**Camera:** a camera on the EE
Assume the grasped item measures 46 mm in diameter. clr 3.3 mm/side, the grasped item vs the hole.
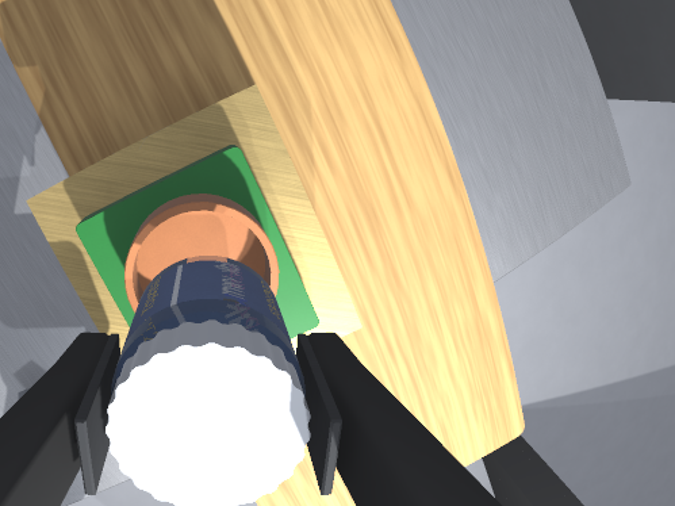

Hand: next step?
Shift the grasped item 4.1 mm towards the camera. Then guide it straight in.
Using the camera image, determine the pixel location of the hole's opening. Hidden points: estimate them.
[201, 279]
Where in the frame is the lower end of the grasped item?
[208, 323]
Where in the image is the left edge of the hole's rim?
[132, 283]
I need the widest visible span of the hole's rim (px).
138 px
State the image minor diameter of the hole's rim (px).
131 px
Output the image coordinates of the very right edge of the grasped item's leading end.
[273, 318]
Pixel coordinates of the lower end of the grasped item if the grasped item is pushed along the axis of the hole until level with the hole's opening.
[205, 289]
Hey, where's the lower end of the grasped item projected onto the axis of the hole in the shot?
[203, 311]
